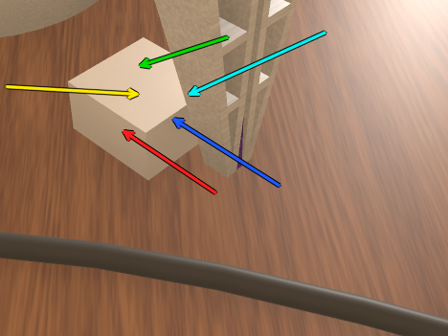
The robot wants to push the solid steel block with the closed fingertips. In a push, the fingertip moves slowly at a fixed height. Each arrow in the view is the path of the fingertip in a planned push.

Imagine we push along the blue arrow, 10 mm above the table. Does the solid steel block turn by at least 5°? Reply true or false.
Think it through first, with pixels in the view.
The push goes from (278, 185) to (174, 119).
In the view, it goes mostly left.
The center of mass is at (145, 105).
The push's line passes through the center of mass.
Pushing left, through the center of mass, slides it with almost no turn.
Answer: false
